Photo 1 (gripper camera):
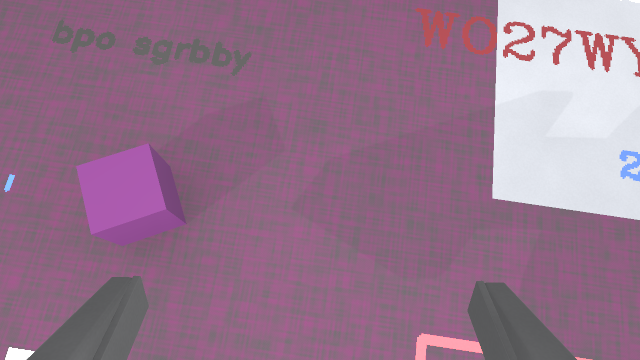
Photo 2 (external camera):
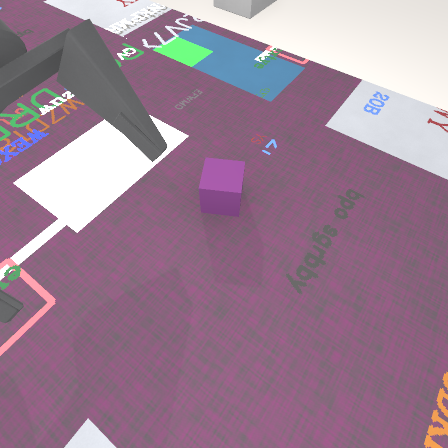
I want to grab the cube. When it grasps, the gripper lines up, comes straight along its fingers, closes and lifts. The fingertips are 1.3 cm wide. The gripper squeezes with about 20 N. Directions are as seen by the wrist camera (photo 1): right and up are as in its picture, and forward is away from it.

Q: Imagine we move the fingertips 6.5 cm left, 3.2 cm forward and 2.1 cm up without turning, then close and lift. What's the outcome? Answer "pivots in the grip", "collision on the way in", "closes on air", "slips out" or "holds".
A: holds

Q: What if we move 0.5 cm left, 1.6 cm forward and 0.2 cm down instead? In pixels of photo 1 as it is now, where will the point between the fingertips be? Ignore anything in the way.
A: [295, 287]
